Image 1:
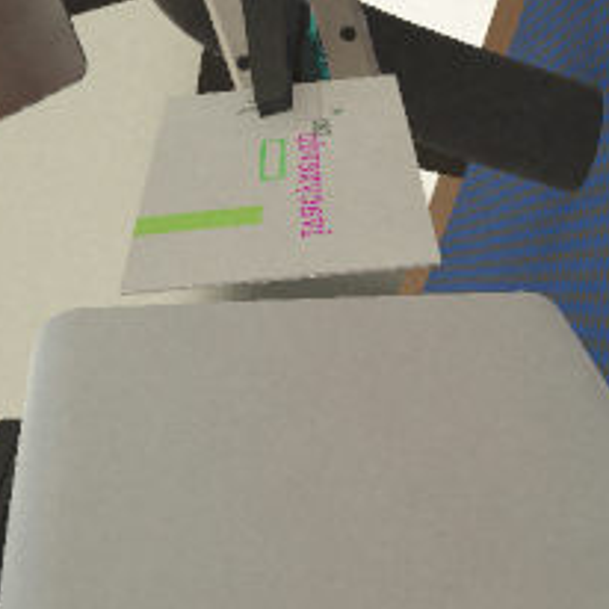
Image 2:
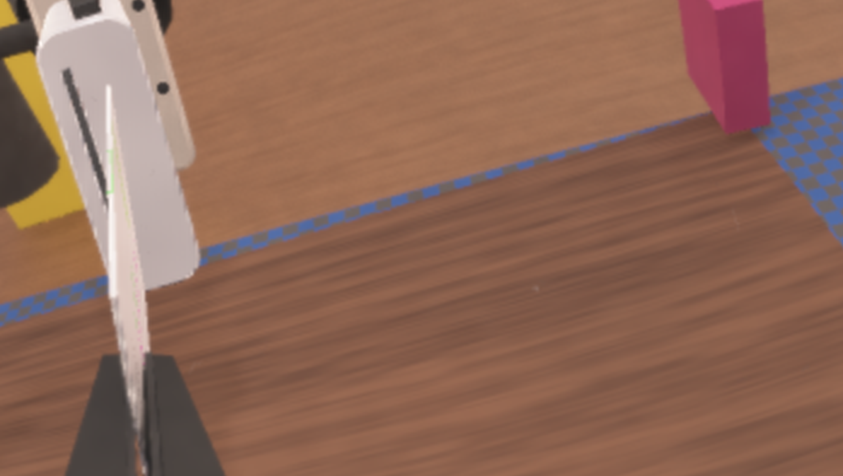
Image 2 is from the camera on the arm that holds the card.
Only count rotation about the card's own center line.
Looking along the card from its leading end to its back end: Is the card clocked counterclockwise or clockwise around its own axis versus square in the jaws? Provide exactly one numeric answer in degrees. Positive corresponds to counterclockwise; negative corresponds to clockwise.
-11

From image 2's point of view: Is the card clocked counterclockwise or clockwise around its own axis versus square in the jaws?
Counterclockwise
